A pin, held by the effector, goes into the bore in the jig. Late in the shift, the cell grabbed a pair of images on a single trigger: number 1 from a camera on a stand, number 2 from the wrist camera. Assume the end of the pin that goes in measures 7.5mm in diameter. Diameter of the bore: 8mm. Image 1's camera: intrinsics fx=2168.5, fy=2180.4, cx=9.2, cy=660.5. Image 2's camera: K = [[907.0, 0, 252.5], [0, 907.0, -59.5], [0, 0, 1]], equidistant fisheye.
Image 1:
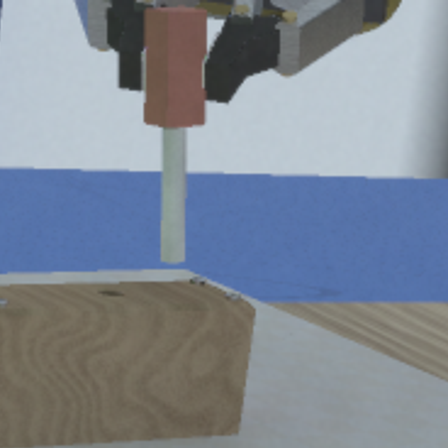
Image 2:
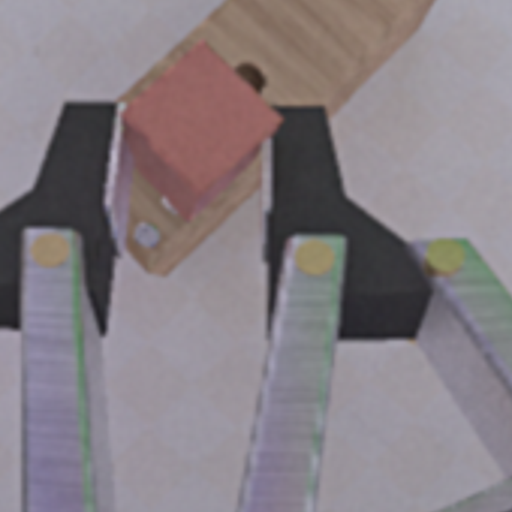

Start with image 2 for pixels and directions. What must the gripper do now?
Tilt the pin's top 6° to the left, pivoting on its leading end. Move the pin 12.8 mm to the right and 25.2 mm toward the top of the picture. Then push it straight in.
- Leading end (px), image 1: (172, 260)
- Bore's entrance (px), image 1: (111, 292)
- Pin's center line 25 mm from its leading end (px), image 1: (173, 179)
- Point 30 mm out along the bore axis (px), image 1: (122, 194)
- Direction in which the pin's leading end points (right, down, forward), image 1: [0.01, 0.93, 0.36]
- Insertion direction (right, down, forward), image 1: [-0.09, 0.92, 0.38]
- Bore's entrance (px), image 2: (246, 81)
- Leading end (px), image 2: (180, 194)
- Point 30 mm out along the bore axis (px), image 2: (245, 42)
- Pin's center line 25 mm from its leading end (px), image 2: (185, 177)
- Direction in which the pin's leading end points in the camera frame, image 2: [-0.11, 0.39, 0.91]
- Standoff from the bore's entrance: 7.5 mm
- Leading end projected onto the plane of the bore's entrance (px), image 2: (183, 198)
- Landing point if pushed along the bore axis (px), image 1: (169, 284)
